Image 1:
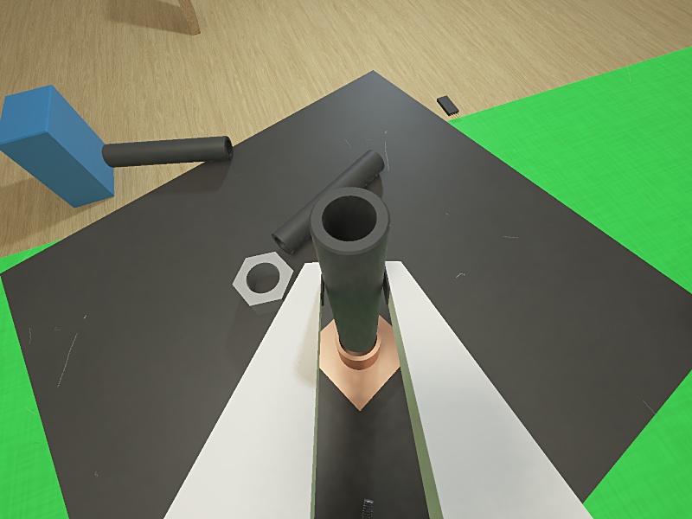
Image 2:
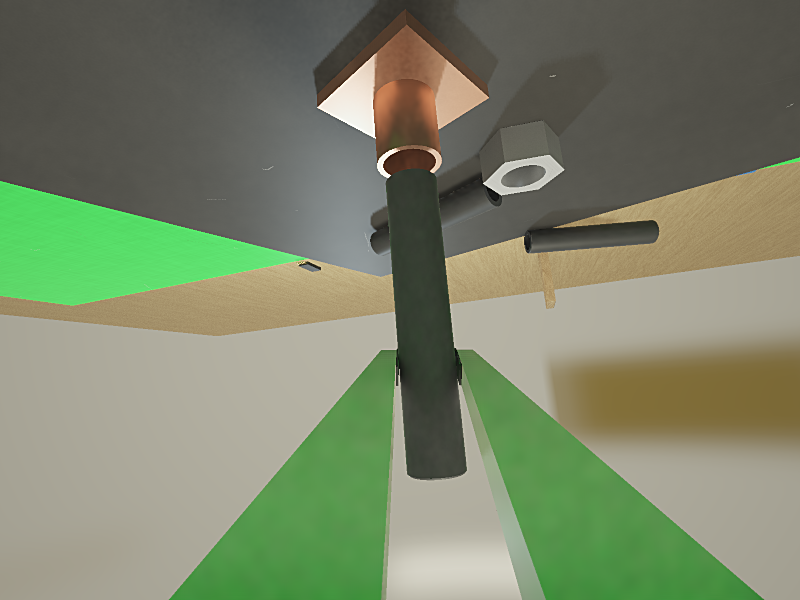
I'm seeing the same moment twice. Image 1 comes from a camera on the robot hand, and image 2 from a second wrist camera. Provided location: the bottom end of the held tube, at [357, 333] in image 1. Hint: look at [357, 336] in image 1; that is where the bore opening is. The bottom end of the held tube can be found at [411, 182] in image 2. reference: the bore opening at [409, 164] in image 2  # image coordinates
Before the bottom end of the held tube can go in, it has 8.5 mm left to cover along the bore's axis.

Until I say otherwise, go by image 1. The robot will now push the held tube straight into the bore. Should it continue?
Yes. It's lined up and straight, so slide it straight in.
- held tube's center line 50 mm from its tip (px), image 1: [355, 302]
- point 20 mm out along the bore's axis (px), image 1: [357, 327]
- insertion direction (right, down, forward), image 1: [0.05, 0.47, 0.88]
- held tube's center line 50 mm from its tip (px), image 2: [421, 296]
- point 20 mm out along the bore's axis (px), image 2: [413, 207]
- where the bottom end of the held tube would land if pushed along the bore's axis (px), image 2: [409, 164]
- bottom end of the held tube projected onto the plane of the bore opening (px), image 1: [357, 336]
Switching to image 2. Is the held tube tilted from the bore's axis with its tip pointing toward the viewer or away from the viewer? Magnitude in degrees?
0 degrees
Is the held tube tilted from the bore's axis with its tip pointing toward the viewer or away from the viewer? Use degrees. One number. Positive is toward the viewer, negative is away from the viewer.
0
